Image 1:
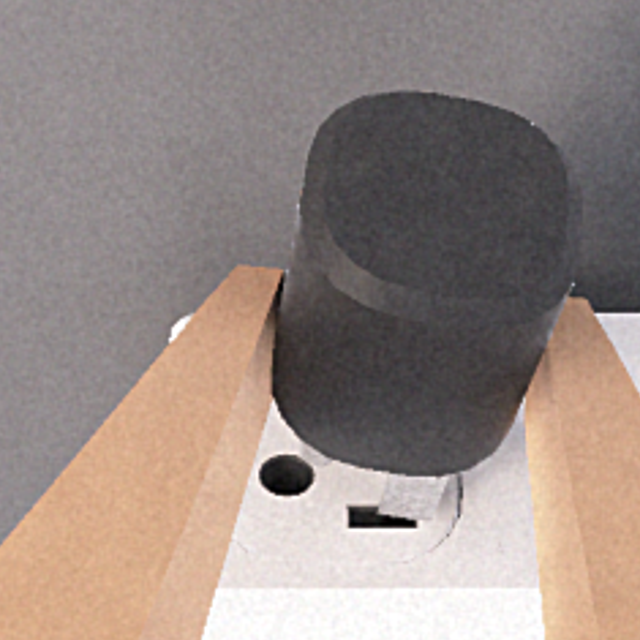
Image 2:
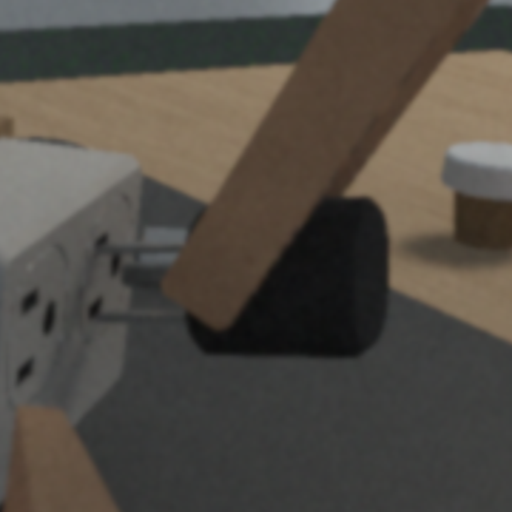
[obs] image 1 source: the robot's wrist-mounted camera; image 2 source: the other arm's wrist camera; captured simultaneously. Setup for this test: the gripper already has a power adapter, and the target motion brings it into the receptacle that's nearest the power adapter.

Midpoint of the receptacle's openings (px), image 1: (336, 475)
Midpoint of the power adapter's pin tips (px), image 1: (366, 459)
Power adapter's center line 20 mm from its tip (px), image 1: (395, 365)
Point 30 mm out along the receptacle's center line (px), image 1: (348, 287)
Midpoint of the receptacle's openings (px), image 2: (106, 269)
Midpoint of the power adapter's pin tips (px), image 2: (111, 278)
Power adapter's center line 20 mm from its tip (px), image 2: (212, 278)
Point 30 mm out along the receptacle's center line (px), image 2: (260, 294)
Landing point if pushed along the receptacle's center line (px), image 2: (100, 276)
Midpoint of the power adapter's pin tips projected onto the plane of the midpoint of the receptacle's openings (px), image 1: (365, 472)

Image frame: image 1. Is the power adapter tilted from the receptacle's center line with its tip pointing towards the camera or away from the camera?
Away

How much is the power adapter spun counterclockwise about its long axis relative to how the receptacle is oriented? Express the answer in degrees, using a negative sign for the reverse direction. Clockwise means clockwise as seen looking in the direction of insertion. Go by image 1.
-7

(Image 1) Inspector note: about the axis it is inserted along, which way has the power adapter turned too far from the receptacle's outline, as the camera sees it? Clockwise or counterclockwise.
clockwise

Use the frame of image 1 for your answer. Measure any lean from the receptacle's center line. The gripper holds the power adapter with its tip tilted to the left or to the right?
The tip is tilted to the left.

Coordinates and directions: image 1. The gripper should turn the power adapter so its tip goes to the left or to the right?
So the tip goes to the right.

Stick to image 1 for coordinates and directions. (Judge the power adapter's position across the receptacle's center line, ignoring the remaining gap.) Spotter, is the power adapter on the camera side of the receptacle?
No

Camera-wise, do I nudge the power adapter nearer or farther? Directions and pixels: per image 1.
nearer

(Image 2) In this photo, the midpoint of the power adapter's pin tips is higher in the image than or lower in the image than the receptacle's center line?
Lower

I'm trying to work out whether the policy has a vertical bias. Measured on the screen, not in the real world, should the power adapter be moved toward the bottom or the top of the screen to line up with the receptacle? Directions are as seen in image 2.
Top
